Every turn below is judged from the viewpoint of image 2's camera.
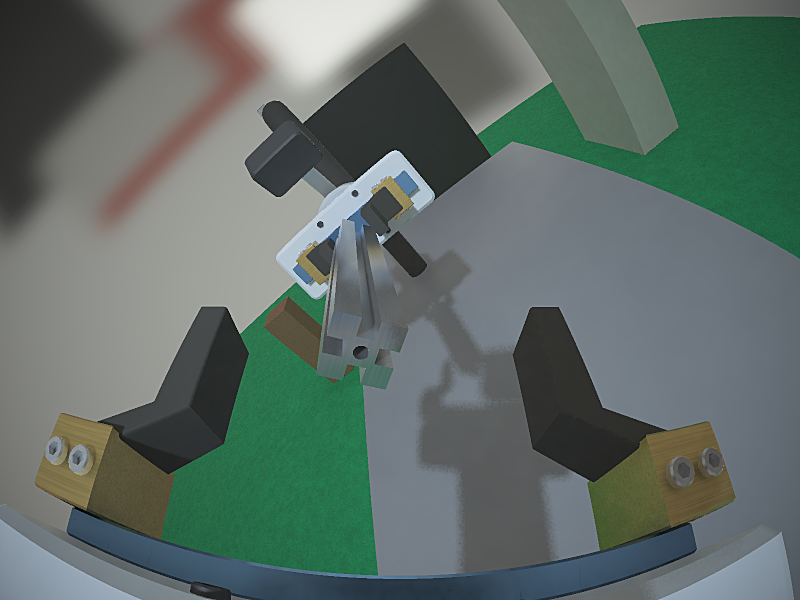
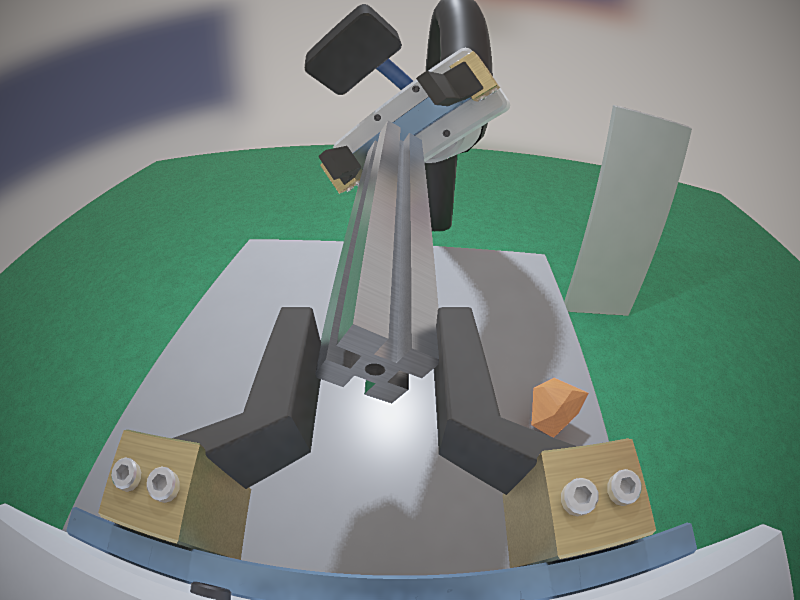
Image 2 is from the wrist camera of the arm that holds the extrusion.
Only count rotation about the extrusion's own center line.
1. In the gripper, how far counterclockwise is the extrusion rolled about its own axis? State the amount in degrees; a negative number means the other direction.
-32

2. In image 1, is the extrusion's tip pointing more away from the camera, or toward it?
Toward
